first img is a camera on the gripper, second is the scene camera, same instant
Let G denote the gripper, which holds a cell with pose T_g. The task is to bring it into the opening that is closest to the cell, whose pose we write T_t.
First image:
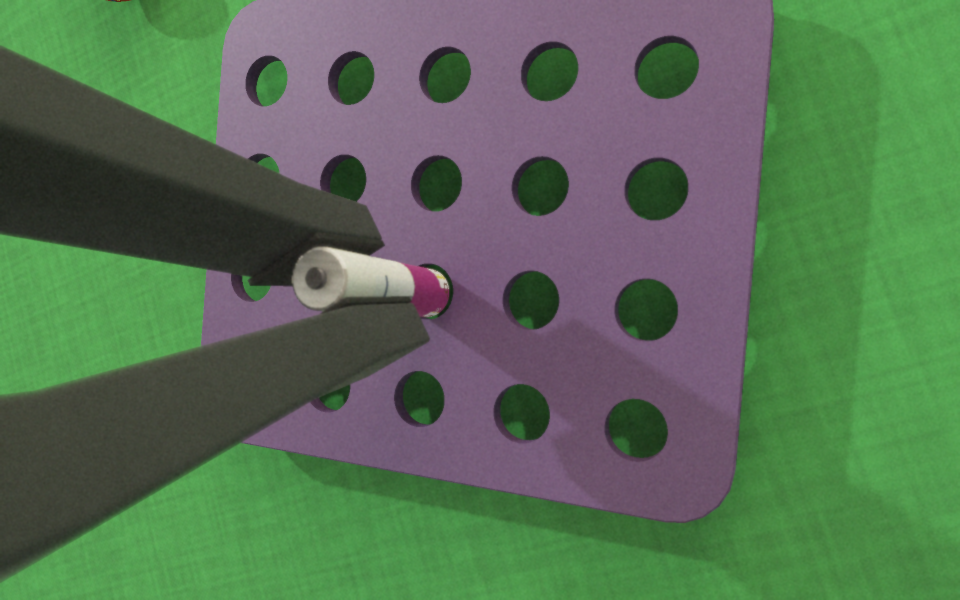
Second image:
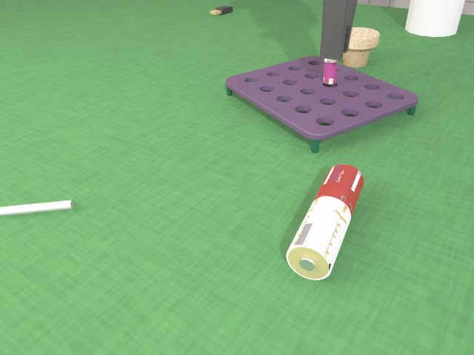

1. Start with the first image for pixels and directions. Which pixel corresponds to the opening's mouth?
[427, 291]

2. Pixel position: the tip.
[427, 292]

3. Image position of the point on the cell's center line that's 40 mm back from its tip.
[331, 280]

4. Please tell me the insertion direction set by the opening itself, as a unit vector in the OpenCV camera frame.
[0.37, 0.01, 0.93]

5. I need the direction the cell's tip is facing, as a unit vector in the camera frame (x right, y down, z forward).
[0.34, 0.04, 0.94]

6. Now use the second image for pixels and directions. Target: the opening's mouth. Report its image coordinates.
[330, 84]

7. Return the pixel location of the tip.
[329, 82]

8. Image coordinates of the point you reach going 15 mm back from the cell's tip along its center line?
[330, 64]

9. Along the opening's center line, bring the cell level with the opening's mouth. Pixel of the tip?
[329, 84]

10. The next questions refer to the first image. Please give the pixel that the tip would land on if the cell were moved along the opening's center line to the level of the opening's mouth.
[431, 293]

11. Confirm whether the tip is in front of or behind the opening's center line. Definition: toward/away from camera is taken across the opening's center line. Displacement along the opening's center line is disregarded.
In front

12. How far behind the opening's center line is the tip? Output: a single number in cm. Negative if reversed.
-0.09

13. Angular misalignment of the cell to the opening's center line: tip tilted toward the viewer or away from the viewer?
Away

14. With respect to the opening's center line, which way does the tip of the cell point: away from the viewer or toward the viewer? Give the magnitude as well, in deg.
Away, 1.6°

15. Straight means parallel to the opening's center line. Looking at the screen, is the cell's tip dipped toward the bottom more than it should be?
Yes

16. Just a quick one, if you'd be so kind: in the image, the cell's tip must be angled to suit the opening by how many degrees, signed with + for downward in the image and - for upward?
-1.8°

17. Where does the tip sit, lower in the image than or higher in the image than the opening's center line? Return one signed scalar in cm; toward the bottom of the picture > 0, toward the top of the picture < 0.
0.03
